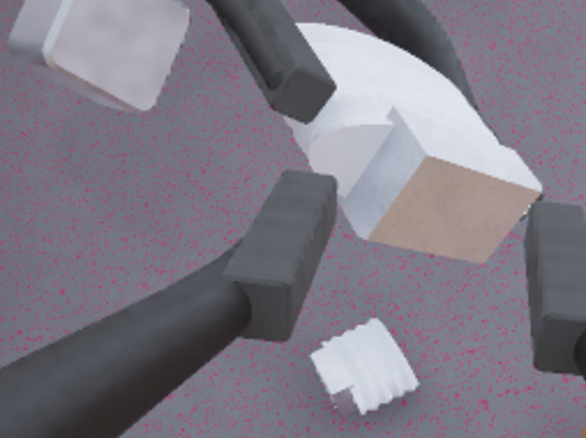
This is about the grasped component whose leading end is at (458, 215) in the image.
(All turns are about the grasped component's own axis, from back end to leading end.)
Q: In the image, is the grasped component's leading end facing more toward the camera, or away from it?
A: toward
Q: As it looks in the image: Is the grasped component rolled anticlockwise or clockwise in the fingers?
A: anticlockwise
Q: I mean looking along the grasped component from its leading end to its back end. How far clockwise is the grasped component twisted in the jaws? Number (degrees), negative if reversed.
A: -7
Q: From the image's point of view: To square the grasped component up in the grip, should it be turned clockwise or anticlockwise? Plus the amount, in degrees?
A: 7° clockwise
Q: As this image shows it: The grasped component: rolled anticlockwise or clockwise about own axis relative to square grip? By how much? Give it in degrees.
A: 7° anticlockwise
